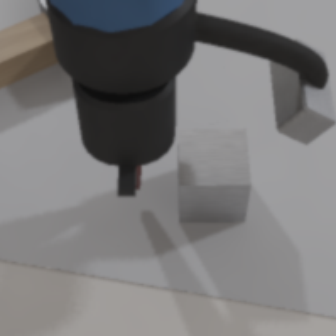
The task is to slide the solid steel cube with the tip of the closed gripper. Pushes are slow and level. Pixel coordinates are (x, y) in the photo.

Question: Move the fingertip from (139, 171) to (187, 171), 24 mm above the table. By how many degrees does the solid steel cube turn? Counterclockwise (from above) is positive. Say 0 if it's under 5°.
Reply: 0
